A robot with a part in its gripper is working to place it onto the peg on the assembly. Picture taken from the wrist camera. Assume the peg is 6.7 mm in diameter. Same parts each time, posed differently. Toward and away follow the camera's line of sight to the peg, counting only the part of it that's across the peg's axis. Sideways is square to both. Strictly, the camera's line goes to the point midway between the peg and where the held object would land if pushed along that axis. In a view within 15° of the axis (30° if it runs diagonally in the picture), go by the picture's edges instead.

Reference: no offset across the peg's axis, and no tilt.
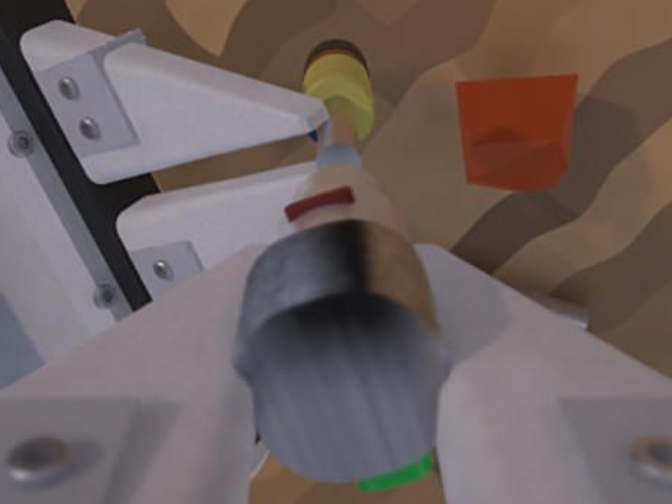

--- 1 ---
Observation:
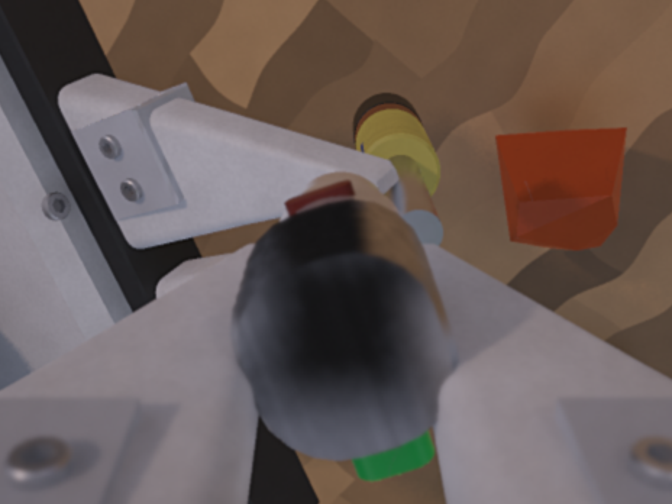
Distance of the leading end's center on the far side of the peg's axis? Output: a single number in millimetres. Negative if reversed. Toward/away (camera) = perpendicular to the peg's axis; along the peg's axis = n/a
-5.3
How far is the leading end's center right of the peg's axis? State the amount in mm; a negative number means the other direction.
-9.7
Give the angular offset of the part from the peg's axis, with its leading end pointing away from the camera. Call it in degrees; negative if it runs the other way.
2
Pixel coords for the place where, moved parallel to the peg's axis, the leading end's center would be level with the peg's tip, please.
[339, 209]

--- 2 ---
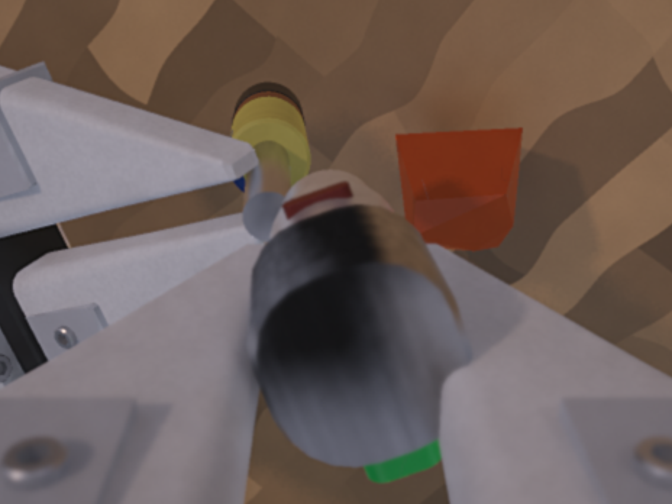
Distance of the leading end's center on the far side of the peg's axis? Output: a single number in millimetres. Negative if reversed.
0.8
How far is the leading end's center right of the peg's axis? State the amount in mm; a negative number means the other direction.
7.7
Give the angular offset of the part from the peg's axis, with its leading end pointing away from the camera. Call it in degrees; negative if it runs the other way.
0
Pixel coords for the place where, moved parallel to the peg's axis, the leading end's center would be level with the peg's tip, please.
[329, 215]

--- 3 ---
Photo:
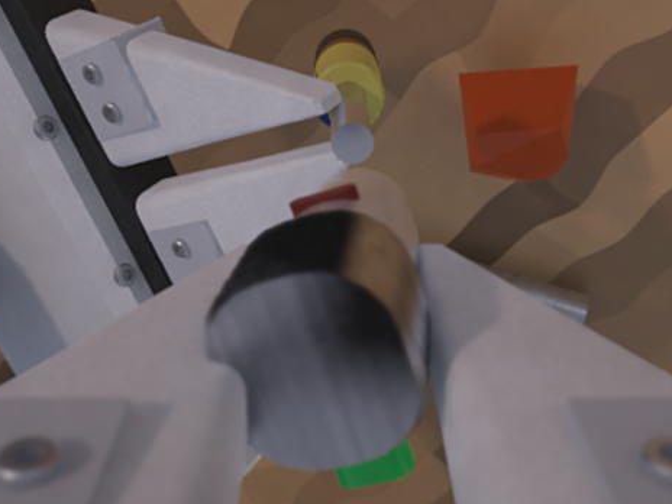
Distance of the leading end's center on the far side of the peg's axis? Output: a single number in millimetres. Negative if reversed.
1.4
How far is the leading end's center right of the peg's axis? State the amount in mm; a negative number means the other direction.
0.3
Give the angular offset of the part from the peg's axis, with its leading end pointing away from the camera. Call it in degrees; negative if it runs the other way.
3
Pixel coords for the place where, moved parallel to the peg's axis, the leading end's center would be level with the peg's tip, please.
[355, 151]

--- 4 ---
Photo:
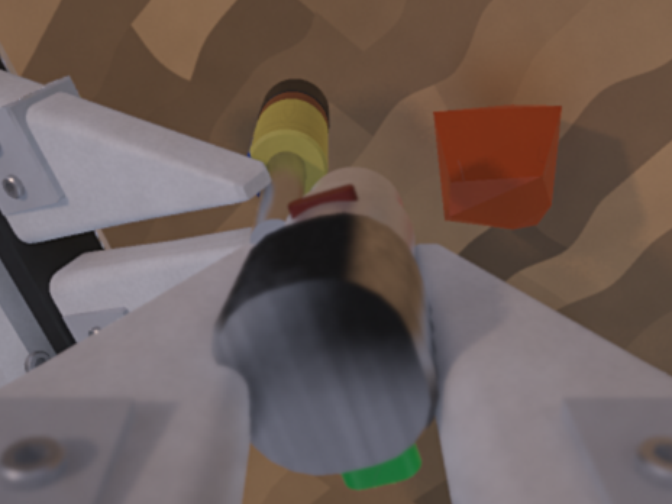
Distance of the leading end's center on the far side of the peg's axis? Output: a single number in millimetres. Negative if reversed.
-5.4
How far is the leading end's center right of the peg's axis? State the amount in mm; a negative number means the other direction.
10.0
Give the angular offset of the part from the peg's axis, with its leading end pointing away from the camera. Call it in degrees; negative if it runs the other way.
1
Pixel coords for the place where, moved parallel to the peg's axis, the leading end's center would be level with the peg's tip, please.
[353, 208]

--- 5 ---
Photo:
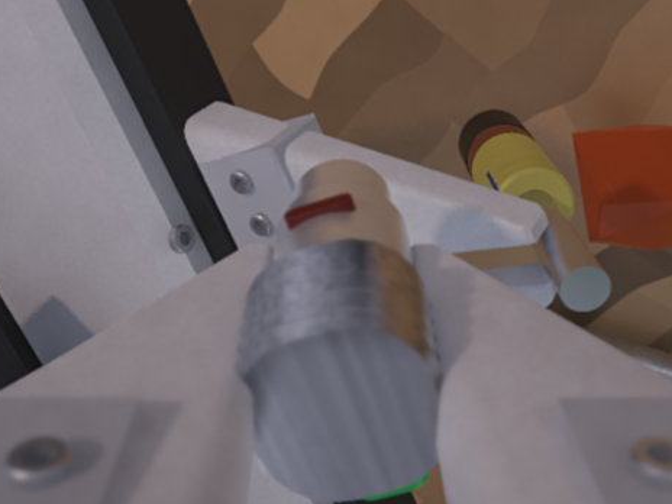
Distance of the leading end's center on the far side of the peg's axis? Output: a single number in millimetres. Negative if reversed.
-23.6
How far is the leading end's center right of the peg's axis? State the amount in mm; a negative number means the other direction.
-25.3
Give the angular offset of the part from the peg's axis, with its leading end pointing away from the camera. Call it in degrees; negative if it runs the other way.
-5
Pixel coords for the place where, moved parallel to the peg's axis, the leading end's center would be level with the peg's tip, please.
[341, 202]
